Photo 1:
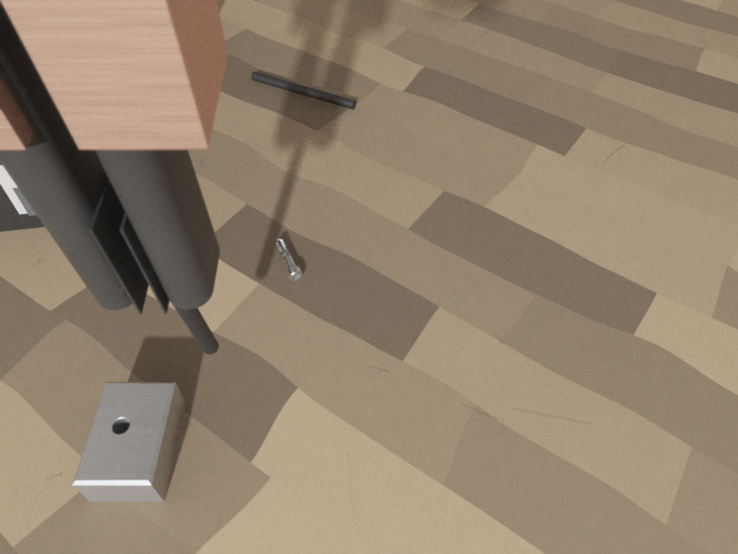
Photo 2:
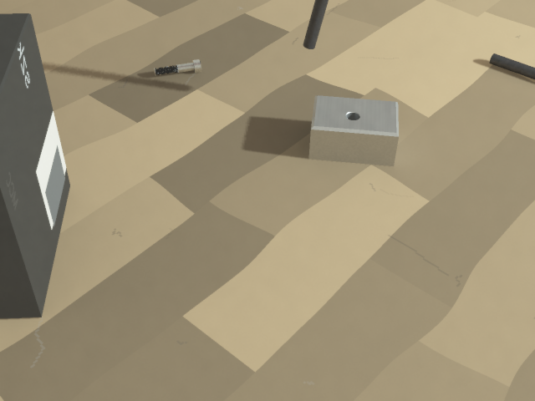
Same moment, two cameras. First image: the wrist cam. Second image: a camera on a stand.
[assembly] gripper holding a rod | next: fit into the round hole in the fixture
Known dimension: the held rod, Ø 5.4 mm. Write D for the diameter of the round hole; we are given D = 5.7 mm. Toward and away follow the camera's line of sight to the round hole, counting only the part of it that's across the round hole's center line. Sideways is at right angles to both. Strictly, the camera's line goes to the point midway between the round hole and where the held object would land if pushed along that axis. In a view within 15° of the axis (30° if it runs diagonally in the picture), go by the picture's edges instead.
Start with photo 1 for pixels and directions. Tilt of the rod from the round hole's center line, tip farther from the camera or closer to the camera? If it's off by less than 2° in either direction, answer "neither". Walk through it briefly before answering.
If it were straight, the rod would be seen about 35° from end-on
It's seen about 26° from end-on
Its upper end leans 35 - 26 = 9° closer to the camera, so its tip points farther from the camera
So: Farther
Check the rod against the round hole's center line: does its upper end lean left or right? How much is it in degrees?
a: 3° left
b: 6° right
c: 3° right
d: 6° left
d
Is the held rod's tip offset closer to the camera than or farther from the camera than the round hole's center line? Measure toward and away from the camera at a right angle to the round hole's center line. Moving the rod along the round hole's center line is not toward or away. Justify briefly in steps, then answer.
Photo 1: tip at (210, 347), round hole at (120, 425)
Photo 2: tip at (309, 45), round hole at (352, 116)
Let g be the gap along the axis, d the offset away from photo 1's camera, and s the offset to the right in photo 1
s ≈ 36.0 mm
In photo 1 it looks 4.3 mm out along the axis: 0.53 g + 0.84 d - 0.14 s = 4.3
In photo 2 it looks 28.4 mm out along the axis: 0.81 g - 0.34 d + 0.47 s = 28.4
Solving: g = 14.9 mm, d = 1.7 mm
So: Farther
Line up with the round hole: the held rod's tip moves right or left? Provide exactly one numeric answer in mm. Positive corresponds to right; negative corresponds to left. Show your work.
Tip at (210, 347), round hole at (120, 425)
Gap along the axis ≈ 14.8 mm
Pushed straight in, it lands at (218, 369)
Its miss has a component of 113.0 px right
Scale that way ≈ 3.14 px/mm
Offset = 113.0 / 3.14 = 36.0 mm
So: -36.0
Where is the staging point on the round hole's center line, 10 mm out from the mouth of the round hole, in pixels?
(110, 412)
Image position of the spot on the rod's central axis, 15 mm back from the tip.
(199, 329)
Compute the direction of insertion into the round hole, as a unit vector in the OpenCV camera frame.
[-0.02, 0.63, 0.77]
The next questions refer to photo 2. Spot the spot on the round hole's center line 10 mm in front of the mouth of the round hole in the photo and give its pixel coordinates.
(355, 96)
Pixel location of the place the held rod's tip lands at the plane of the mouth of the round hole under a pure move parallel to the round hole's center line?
(307, 74)
